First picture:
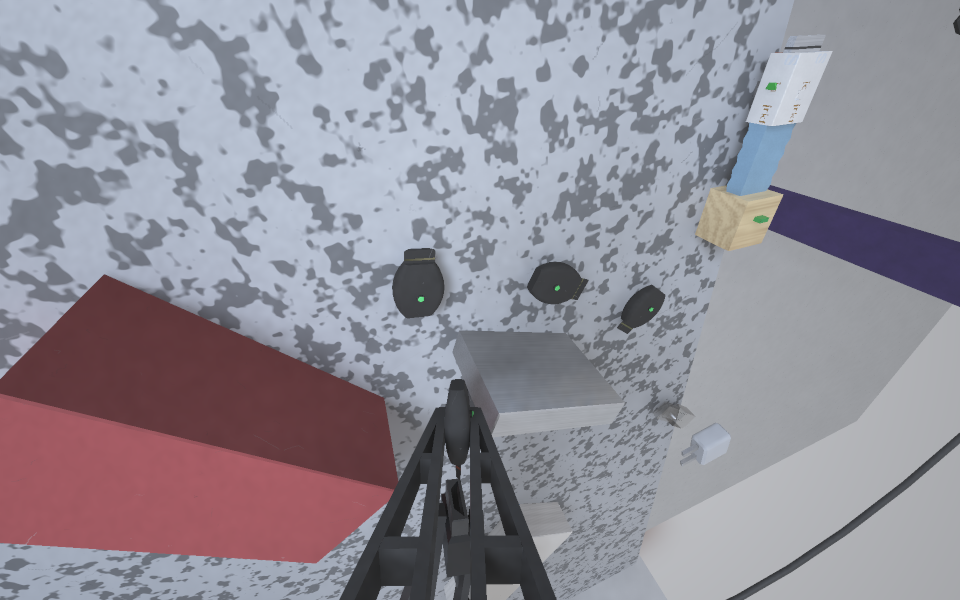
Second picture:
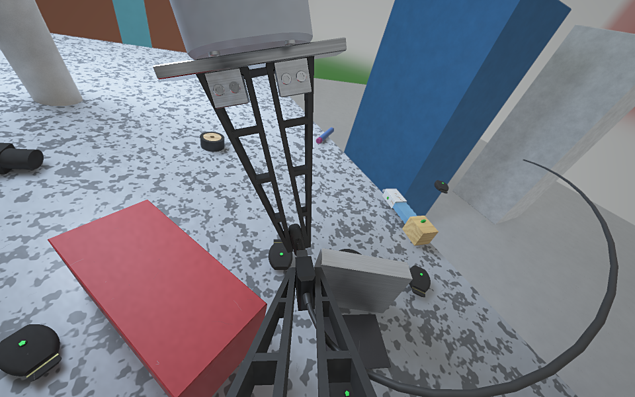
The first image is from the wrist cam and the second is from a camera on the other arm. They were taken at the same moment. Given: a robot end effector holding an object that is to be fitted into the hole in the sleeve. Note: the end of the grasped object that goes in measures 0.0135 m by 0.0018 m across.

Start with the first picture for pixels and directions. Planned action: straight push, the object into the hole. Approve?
Not yet. Swing the object's tail end 3° right and 11° toward the camera, pivoting on its leading end. Turn it 10° counterclockwise, as seen from its tail end. Then slide it straight in.
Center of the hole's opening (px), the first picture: [456, 497]
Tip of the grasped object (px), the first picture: [458, 470]
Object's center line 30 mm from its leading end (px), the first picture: [457, 394]
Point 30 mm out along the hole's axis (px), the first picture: [459, 431]
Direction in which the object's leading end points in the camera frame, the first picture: [0.01, 1.00, 0.09]
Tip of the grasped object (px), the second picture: [300, 251]
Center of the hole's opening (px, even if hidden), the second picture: [301, 263]
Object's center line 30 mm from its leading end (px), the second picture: [295, 234]
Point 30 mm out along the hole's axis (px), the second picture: [297, 237]
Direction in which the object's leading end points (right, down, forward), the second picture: [0.19, 0.22, -0.96]
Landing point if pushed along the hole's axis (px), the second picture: [302, 263]
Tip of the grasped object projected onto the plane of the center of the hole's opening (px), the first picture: [457, 497]
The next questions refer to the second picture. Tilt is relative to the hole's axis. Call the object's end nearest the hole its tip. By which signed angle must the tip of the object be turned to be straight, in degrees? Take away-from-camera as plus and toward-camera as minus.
+11°
